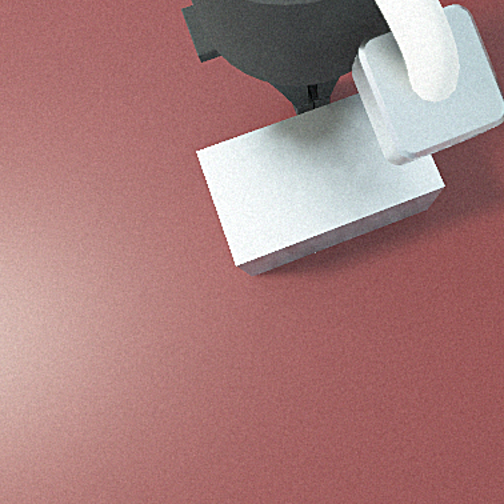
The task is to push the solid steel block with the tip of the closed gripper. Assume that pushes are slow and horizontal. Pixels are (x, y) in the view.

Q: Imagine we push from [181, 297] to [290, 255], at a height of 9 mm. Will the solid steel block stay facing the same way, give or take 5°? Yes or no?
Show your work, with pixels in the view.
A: In the view, it goes mostly right.
The center of mass is at [321, 182]. Projected to the push's height, it's at [321, 190].
The push's line passes below the center of mass.
Pushing right, below the center of mass, turns it counterclockwise.
Answer: No
